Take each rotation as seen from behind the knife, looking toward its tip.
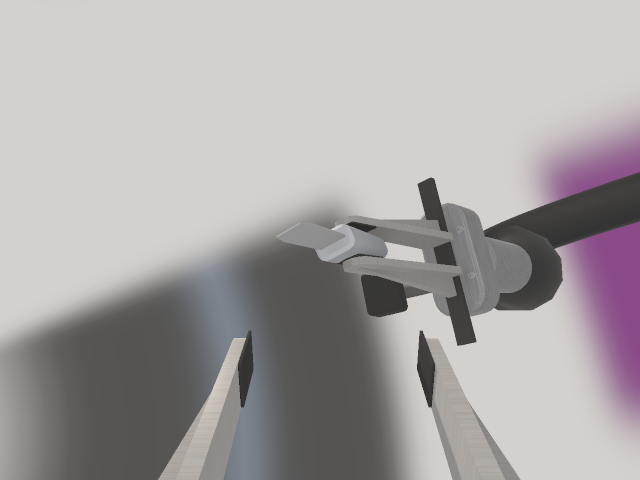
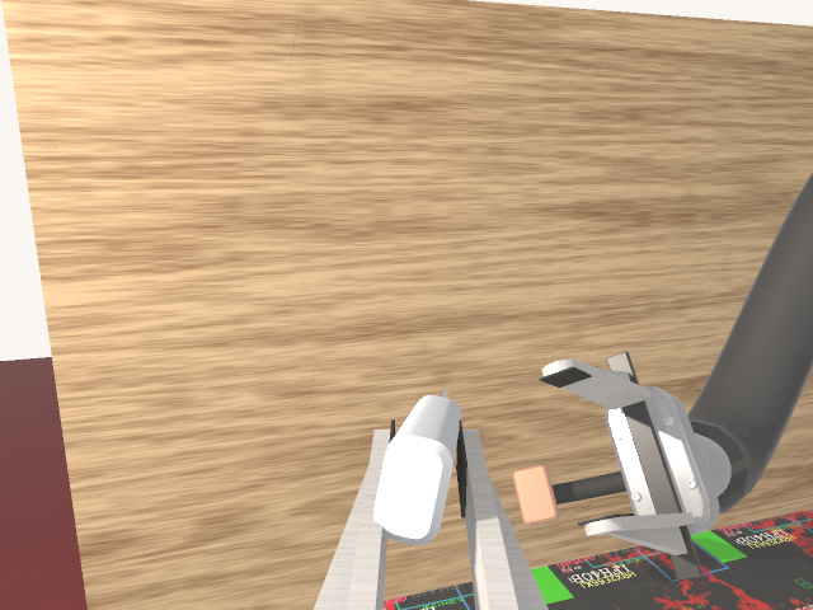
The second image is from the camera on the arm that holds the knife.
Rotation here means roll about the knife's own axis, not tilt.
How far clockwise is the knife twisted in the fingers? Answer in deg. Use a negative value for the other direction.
12
